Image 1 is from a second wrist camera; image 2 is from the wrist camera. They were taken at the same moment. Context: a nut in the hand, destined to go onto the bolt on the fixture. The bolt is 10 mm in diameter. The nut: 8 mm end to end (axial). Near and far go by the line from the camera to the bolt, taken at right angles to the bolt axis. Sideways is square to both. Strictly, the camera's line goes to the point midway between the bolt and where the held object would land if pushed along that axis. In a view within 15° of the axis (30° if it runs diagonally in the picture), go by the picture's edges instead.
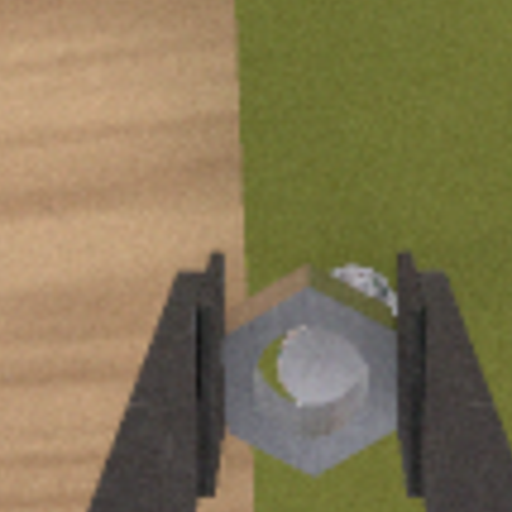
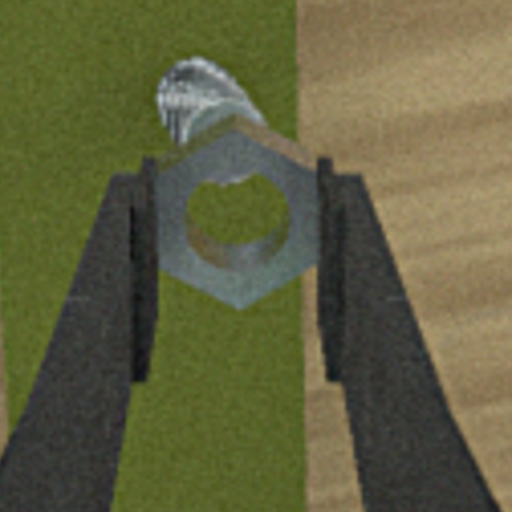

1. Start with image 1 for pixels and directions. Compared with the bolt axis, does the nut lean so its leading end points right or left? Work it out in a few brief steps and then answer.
Leading end at (310, 353)
10 mm back along its center line: (310, 388)
If it were straight, that would be at (292, 387)
The difference has a component of 17.2 px right
At about 10.94 px/mm, that's 17.2 / 10.94 = 1.6 mm
Its rear end leans asin(1.6 / 10) = 9° that way, so its leading end points left
Final answer: Left
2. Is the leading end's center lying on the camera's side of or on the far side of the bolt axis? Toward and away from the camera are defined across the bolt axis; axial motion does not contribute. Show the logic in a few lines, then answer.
Image 1: leading end at (310, 353), bolt at (323, 368)
Image 2: leading end at (237, 196), bolt at (225, 142)
Let g be the gap along the axis, d the offset away from image 1's camera, and s the offset to the right in image 1
s ≈ -1.8 mm
In image 1 it looks -0.7 mm out along the axis: 0.36 g + 0.93 d + 0.01 s = -0.7
In image 2 it looks 5.4 mm out along the axis: 0.3 g - 0.49 d - 0.82 s = 5.4
Solving: g = 7.3 mm, d = -3.6 mm
Final answer: Camera's side
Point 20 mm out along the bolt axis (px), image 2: (260, 194)
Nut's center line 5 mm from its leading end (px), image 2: (237, 210)
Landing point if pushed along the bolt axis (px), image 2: (225, 177)
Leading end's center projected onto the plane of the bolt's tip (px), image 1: (323, 331)
